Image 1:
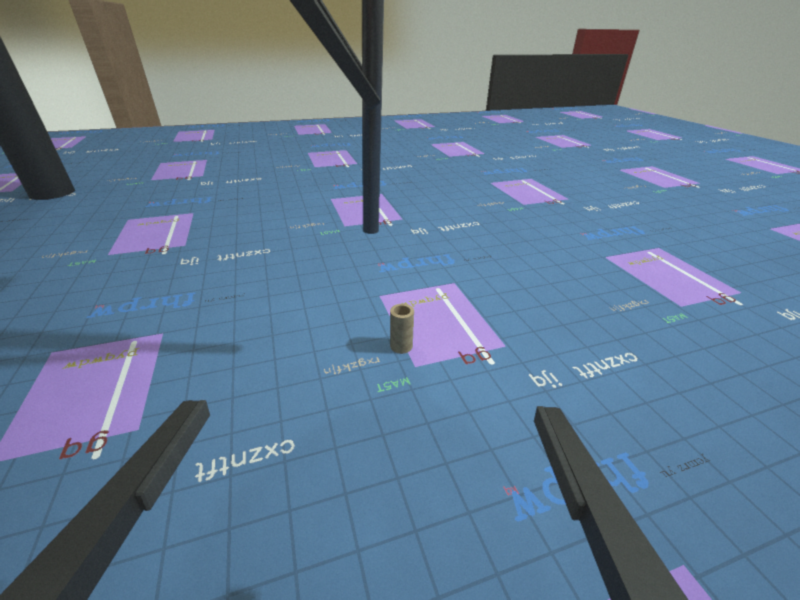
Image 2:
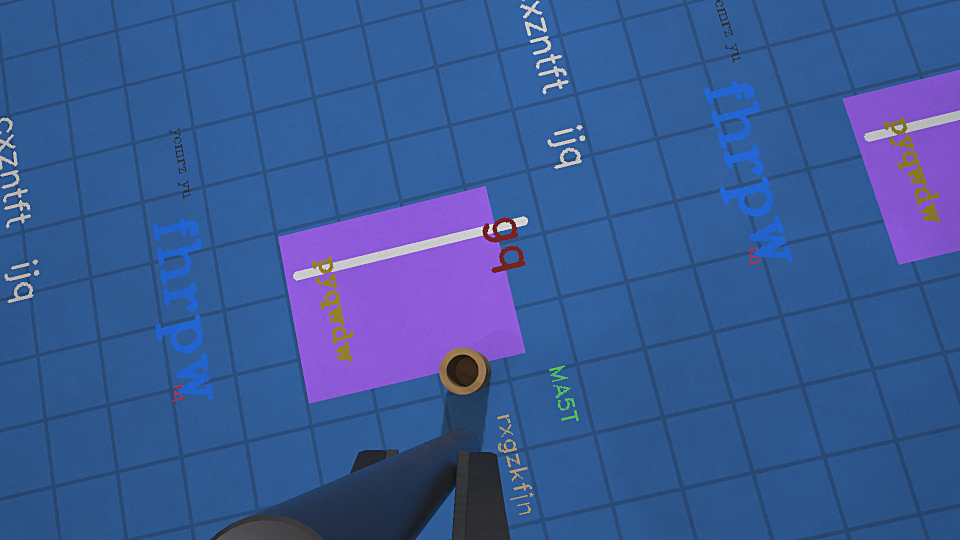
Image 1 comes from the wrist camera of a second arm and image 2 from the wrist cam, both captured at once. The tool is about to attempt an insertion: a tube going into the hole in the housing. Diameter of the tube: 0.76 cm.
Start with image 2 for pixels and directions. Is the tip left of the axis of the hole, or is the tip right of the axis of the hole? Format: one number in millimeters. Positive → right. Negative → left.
5.1
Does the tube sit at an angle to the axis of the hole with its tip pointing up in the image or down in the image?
down
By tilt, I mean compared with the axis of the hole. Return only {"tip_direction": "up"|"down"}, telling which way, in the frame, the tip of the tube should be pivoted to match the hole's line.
{"tip_direction": "up"}
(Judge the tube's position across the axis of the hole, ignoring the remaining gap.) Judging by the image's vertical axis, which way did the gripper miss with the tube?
Down
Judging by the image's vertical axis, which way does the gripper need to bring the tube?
Up
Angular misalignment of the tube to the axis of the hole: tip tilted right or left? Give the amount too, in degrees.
left, 1°
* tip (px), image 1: [370, 230]
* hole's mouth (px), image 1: [402, 310]
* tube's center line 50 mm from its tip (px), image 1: [371, 111]
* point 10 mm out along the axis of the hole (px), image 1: [402, 295]
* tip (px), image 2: [462, 446]
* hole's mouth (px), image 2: [462, 370]
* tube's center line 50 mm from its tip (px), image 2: [432, 470]
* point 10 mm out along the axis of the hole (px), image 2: [458, 370]
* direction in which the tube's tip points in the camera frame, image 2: [0.06, 0.19, 0.98]
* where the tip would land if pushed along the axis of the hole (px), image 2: [480, 428]
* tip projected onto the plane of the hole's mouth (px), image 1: [373, 317]
